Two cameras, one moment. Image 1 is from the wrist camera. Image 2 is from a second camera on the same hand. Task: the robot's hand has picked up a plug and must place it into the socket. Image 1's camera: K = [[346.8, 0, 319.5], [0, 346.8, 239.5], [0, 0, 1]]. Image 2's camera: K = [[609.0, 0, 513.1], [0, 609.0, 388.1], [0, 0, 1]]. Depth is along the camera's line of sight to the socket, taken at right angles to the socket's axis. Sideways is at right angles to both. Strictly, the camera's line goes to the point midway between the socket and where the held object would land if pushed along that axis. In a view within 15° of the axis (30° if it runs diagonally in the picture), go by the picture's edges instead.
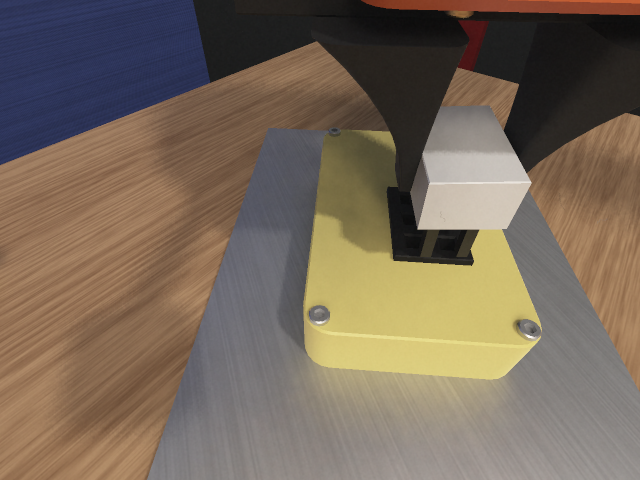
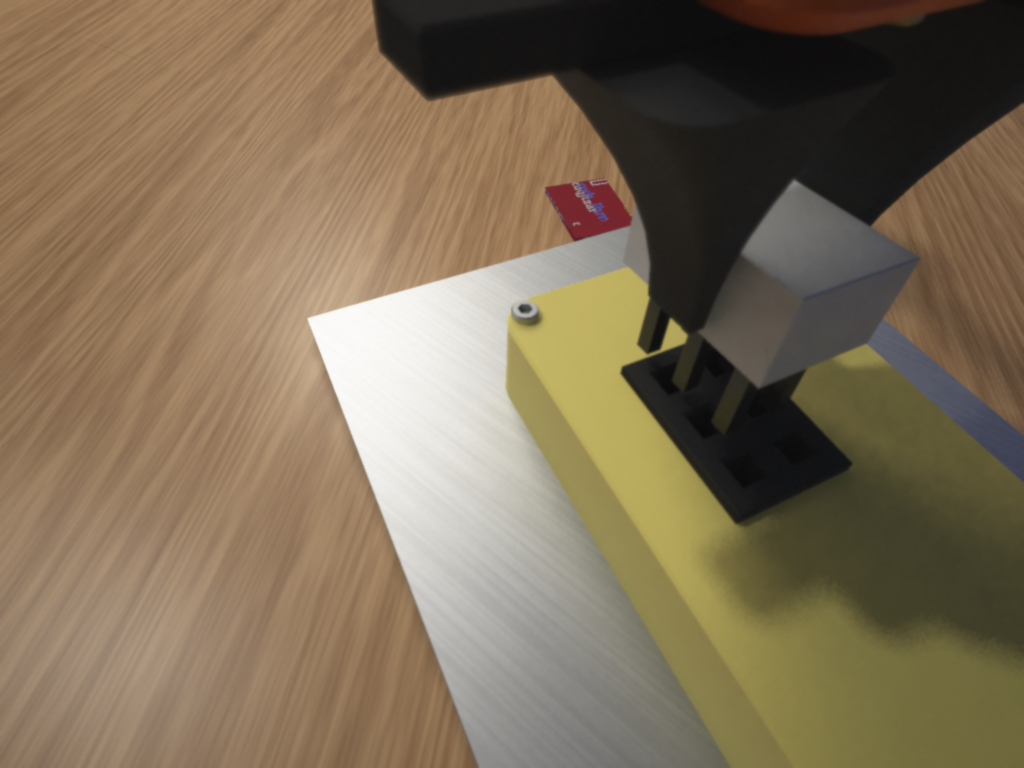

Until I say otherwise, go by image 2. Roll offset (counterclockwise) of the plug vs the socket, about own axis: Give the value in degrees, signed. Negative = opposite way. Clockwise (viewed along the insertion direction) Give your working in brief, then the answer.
Across its leading end, its midline runs from (665, 334) to (755, 421)
Matched to the socket, that would run from (667, 333) to (753, 422)
So it's rolled about 2° counterclockwise
Answer: 2
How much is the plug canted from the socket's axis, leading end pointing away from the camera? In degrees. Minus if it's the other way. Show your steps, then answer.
If it were straight, the plug would be seen about 44° from end-on
It's seen about 49° from end-on
Its upper end leans 49 - 44 = 5° away from the camera, so its leading end points toward the camera
Answer: -5
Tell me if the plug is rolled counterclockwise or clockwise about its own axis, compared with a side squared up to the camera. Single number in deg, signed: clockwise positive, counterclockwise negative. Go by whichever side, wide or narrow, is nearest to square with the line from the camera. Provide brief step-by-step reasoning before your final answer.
Across its leading end, its midline runs from (665, 334) to (755, 421)
Square to the camera, that would run from (643, 352) to (775, 399)
So it's rolled about 35° clockwise
Answer: 35
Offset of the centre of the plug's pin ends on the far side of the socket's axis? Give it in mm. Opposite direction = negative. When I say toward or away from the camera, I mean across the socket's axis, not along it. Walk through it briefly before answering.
Image 2: leading end at (707, 375), socket at (731, 411)
Image 1: leading end at (436, 226), socket at (426, 219)
Let g be the gap along the axis, d the offset away from image 2's camera, and s the offset to the right in image 2
s ≈ -7.2 mm
In image 2 it looks 4.5 mm out along the axis: 0.67 g + 0.74 d + 0.03 s = 4.5
In image 1 it looks -1.6 mm out along the axis: 0.76 g - 0.52 d + 0.39 s = -1.6
Solving: g = 3.7 mm, d = 3.0 mm
Answer: 3.0
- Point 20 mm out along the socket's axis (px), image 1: (440, 177)
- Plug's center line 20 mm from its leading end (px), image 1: (449, 184)
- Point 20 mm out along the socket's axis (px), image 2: (766, 343)
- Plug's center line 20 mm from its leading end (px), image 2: (739, 296)
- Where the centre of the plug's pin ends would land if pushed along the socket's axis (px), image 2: (702, 386)
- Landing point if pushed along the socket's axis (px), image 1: (433, 233)
